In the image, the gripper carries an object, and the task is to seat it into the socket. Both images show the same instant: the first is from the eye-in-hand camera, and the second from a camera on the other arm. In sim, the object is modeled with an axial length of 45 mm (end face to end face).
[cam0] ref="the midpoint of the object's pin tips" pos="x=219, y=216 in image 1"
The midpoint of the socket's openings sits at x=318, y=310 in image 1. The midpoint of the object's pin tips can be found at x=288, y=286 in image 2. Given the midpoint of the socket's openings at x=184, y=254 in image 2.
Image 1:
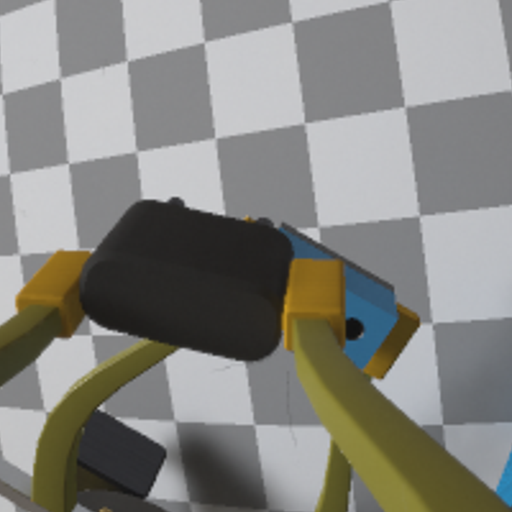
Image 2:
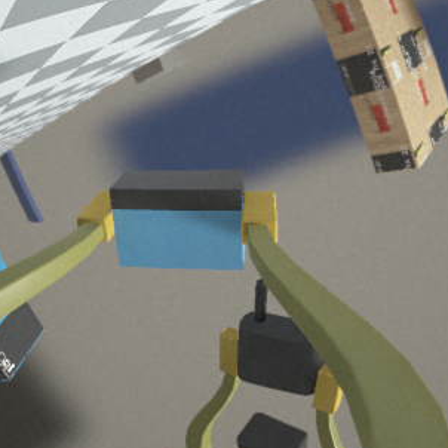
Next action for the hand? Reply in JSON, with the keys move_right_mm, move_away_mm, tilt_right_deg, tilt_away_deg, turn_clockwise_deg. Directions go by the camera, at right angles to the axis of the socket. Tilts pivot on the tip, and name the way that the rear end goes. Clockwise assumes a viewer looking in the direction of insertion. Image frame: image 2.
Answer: {"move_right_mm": -32.8, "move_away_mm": -13.2, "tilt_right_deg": 4, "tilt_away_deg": 3, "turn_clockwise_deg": 18}

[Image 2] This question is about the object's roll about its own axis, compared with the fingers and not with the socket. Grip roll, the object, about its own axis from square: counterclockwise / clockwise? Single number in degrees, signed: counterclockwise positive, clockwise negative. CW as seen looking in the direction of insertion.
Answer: -12
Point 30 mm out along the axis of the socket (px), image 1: x=312, y=364
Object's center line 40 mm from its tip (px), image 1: x=183, y=297
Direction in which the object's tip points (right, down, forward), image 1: [0.03, -0.25, 0.97]
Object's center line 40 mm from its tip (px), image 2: x=279, y=371
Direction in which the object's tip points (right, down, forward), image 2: [0.05, -0.98, -0.18]
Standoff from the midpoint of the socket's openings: 21 mm
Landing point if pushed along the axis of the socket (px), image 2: x=289, y=232
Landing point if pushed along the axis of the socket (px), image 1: x=235, y=193

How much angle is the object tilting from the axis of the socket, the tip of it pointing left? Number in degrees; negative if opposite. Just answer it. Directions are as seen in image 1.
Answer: 3

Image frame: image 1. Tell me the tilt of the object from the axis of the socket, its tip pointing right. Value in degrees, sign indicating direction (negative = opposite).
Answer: -3

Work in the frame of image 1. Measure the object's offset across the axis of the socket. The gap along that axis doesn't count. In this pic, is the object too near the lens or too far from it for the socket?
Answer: Too near

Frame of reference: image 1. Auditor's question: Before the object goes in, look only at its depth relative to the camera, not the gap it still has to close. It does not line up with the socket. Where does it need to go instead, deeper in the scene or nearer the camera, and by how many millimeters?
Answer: Deeper in the scene, 22 mm
